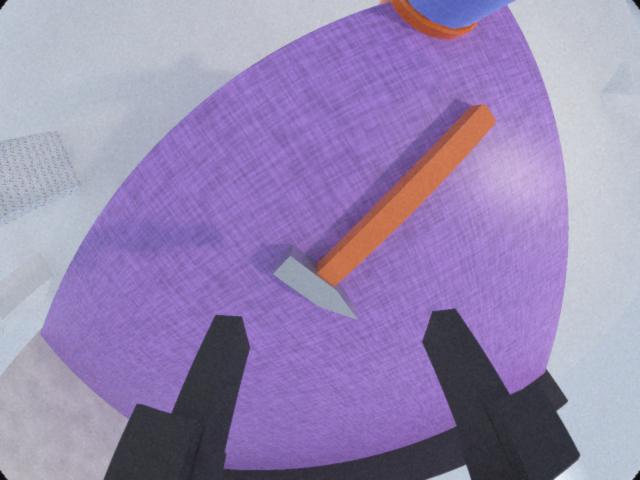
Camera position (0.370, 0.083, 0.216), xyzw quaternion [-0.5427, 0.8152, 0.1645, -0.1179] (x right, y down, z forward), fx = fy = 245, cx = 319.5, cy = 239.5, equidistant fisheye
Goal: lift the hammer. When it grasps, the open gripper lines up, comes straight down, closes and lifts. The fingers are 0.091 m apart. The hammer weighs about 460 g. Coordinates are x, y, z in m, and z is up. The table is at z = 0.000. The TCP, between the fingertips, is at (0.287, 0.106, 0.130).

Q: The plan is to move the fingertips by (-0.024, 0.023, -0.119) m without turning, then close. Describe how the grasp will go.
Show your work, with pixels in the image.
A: Open fingertips: (269, 267) and (362, 266)
Their height above the table: 0.011 m
Way in: clear.
The fingers overlap it by 0.015 m from their tips.
Width at the pads: 0.081 m
Once gripped, the pads press on it about 15° from head-on.
Weight: about 460 g
Center of mass: (326, 271), 0.013 m horizontally from the middle of where it's gripped
The pads can hold that.
Answer: It's held firmly, and lifts cleanly.

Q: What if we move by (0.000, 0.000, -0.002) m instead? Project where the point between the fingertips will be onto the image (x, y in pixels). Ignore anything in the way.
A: (338, 329)

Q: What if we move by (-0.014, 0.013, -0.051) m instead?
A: (323, 299)

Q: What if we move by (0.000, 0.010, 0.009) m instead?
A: (319, 352)

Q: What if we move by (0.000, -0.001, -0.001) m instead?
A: (341, 331)

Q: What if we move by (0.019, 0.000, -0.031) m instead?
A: (322, 270)

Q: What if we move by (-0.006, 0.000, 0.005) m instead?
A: (344, 347)

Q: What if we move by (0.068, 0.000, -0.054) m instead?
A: (288, 179)
